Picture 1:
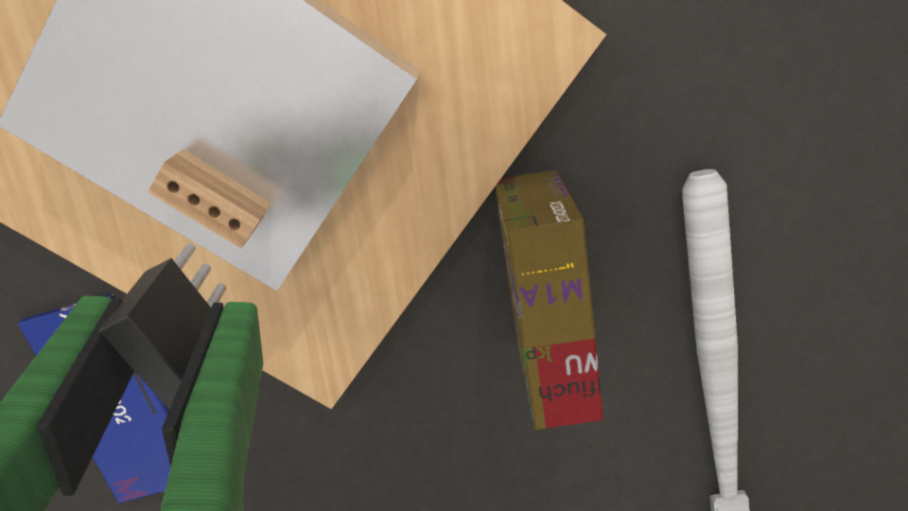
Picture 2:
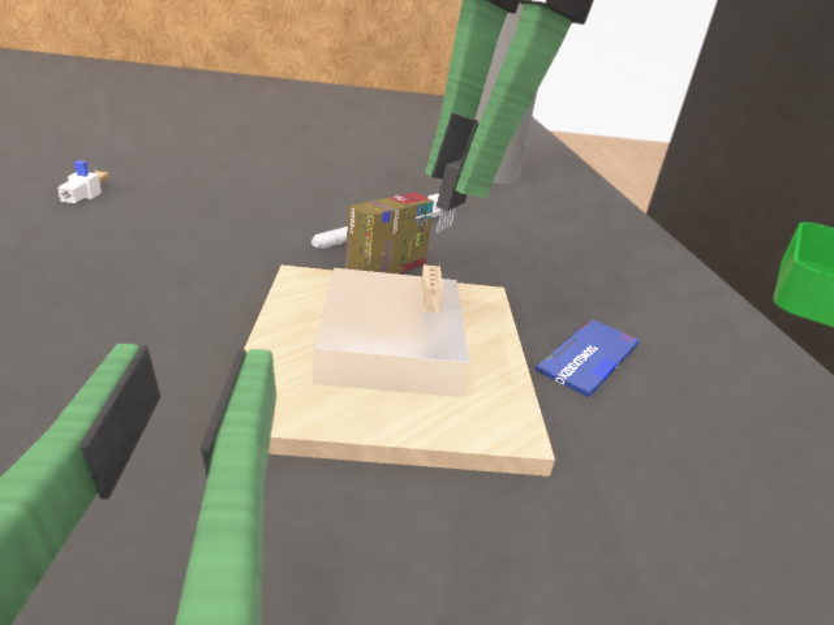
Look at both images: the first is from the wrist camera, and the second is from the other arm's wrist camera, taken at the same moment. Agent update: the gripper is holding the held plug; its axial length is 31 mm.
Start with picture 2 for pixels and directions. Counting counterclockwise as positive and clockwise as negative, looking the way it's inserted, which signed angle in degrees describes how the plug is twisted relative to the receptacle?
-27.2°
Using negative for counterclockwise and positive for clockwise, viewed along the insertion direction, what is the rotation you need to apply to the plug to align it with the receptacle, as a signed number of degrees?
-27.2°
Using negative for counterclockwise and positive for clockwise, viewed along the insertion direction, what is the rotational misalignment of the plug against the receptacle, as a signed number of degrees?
+27.2°
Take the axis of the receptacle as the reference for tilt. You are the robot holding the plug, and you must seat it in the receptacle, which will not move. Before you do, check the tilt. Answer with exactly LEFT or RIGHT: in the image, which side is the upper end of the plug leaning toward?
RIGHT
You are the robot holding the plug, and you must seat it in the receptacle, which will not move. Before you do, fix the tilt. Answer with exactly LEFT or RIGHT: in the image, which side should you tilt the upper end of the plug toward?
LEFT
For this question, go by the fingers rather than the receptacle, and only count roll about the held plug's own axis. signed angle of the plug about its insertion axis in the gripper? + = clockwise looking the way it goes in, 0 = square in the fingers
-31.5°
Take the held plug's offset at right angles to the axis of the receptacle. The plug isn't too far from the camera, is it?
Yes, it is.
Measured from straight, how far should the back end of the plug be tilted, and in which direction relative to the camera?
2.9°, toward the camera
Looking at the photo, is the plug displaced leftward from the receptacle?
No
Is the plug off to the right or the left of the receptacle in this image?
The right
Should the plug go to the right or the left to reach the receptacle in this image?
The left
